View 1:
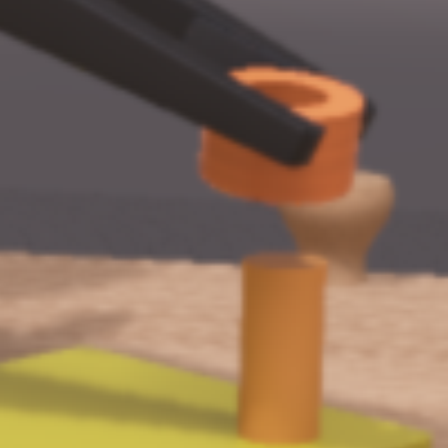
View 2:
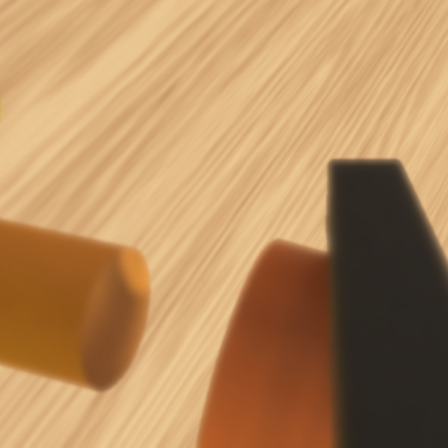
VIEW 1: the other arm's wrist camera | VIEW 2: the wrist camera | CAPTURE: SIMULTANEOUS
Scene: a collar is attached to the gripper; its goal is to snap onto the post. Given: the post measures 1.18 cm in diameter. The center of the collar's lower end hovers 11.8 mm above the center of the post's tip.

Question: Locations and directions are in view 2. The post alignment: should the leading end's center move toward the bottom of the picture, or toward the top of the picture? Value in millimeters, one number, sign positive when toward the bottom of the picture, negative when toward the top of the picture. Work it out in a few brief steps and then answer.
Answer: Leading end at (239, 373), post at (116, 318)
Gap along the axis ≈ 11.8 mm
Pushed straight on, it lands at (109, 340)
Its miss has a component of 22.9 px toward the bottom of the picture
Scale that way ≈ 12.56 px/mm
Offset = 22.9 / 12.56 = 1.8 mm
So: -1.8
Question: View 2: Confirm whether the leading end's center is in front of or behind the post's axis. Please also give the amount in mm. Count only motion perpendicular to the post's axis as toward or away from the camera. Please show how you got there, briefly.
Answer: View 2: leading end at (239, 373), post at (116, 318)
View 1: leading end at (275, 178), post at (284, 260)
Let g be the gap along the axis, d the offset away from view 2's camera, and s the offset downward in view 2
s ≈ 1.8 mm
In view 2 it looks 10.5 mm out along the axis: 0.9 g + 0.43 d = 10.5
In view 1 it looks -1.7 mm across the axis (right is positive): 0.64 d - 0.77 s = -1.7
Solving: g = 11.9 mm, d = -0.5 mm
So: 0.5 mm in front
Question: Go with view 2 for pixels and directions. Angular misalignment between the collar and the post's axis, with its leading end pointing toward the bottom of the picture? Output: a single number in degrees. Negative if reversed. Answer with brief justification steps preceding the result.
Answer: Leading end at (239, 373)
10 mm back along its center line: (361, 411)
If it were straight, that would be at (359, 402)
The difference has a component of 7.5 px toward the bottom of the picture
At about 13.56 px/mm, that's 7.5 / 13.56 = 0.6 mm
Its tail end leans asin(0.6 / 10) = 3° that way, so its leading end points toward the top of the picture
So: -3
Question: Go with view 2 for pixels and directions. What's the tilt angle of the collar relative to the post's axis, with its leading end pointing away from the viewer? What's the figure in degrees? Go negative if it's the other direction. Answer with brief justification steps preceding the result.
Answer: If it were straight, the collar would be seen about 70° from end-on
It's seen about 80° from end-on
Its tail end leans 80 - 70 = 10° away from the viewer, so its leading end points toward the viewer
So: -10
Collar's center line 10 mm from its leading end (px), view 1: (283, 110)
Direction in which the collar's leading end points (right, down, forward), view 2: [-0.94, -0.22, 0.24]
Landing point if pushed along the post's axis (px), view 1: (272, 261)
